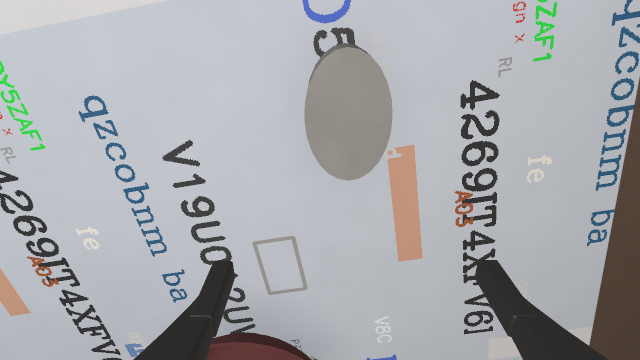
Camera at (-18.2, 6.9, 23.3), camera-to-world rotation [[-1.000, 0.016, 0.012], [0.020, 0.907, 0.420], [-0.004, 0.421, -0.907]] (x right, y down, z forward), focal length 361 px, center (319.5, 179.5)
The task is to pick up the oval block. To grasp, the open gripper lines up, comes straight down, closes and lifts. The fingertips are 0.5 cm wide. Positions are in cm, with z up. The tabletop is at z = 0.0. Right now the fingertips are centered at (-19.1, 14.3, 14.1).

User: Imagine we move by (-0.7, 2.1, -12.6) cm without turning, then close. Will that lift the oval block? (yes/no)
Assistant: no
